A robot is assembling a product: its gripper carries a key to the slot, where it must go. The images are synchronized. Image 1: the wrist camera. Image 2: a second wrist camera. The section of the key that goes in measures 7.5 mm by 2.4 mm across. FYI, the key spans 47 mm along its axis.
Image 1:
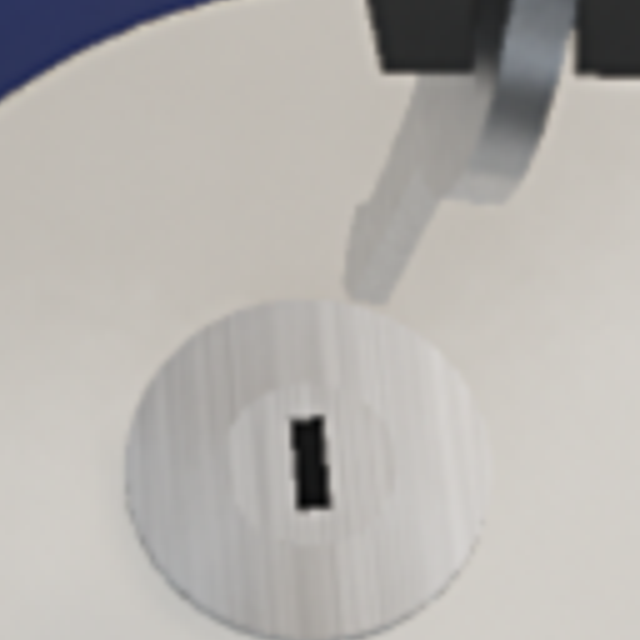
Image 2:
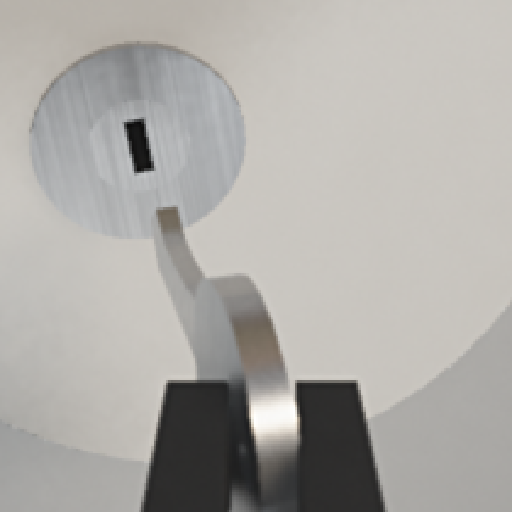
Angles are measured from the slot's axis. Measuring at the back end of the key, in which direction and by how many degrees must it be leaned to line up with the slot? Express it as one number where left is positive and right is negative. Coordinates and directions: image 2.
+8°
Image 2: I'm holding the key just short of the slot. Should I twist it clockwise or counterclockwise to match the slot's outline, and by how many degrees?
Counterclockwise, 8 degrees.
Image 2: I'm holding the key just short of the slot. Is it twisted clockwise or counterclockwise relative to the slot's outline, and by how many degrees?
Clockwise, 8 degrees.
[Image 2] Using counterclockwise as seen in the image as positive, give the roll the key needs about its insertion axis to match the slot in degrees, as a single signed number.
8
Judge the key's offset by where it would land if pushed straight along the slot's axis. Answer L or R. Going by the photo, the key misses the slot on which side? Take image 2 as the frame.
R
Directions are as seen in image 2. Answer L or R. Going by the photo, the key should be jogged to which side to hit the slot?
L
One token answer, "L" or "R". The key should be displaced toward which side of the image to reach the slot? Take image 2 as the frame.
L
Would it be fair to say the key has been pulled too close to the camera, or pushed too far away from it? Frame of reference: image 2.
pulled
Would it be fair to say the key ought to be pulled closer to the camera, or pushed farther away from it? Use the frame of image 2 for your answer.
pushed
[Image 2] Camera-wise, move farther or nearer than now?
Farther
